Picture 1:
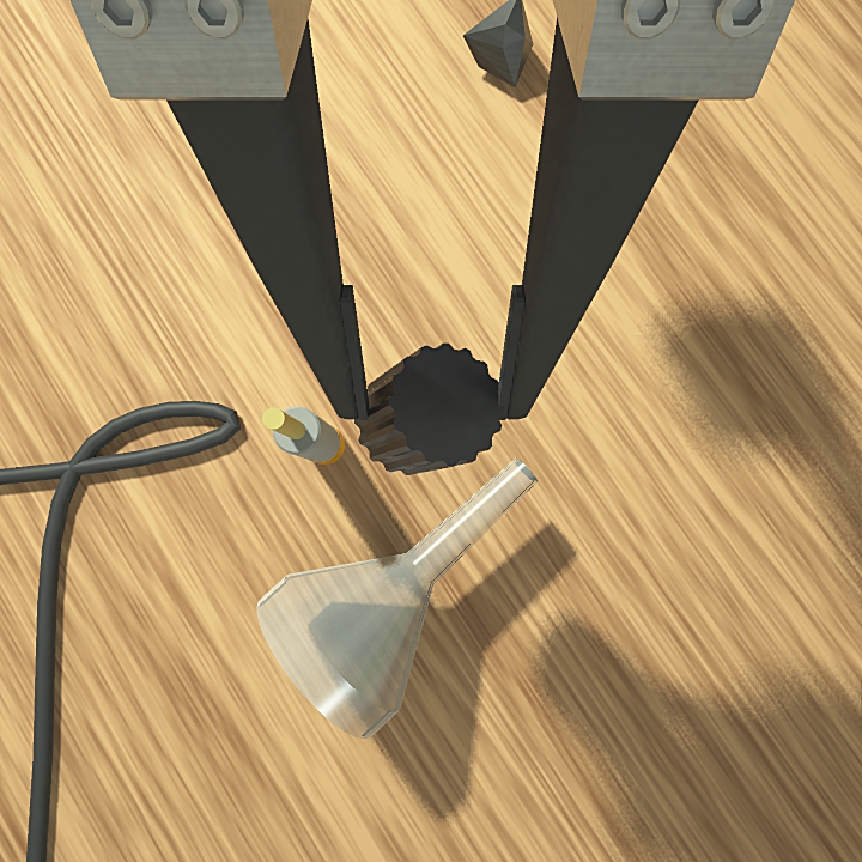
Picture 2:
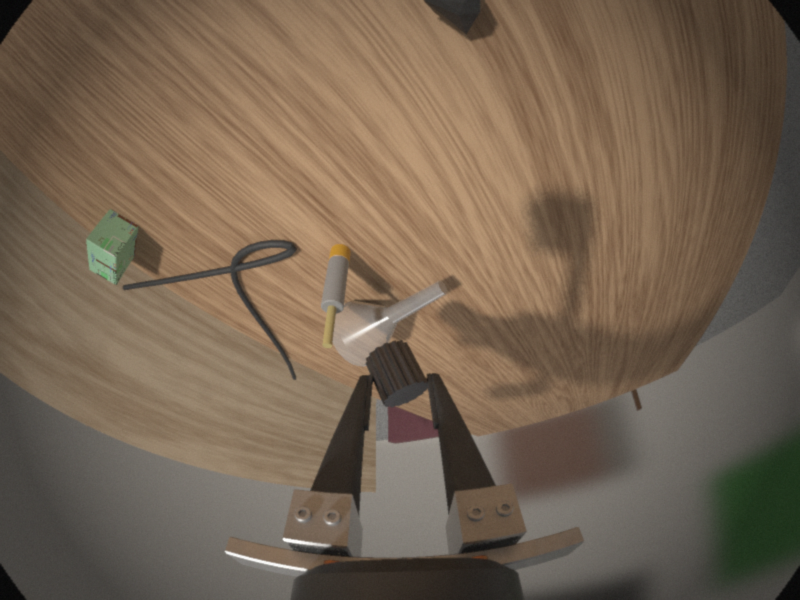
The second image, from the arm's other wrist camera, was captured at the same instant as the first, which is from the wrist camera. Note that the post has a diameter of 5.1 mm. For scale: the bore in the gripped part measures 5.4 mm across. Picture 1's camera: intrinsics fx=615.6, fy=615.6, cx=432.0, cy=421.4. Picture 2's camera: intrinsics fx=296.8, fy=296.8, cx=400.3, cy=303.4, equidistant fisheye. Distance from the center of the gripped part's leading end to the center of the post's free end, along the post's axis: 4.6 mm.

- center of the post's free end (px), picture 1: [273, 418]
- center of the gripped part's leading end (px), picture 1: [405, 422]
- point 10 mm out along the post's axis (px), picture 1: [261, 412]
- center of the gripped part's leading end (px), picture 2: [387, 354]
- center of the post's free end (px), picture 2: [327, 345]
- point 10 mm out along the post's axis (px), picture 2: [325, 363]
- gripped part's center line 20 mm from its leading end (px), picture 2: [403, 388]
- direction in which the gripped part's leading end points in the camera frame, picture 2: [-0.40, -0.71, 0.57]
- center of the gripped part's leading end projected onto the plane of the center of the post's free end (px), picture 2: [387, 346]
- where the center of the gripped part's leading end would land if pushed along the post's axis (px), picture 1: [406, 424]
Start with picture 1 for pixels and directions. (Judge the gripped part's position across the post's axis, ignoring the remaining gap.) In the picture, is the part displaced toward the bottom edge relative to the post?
Yes
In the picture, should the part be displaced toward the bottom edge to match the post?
No
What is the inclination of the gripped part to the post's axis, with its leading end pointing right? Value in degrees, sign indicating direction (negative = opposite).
-22
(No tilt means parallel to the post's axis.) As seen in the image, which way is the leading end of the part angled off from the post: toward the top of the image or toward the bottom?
bottom
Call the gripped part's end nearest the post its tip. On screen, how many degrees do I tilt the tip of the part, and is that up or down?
2°, up
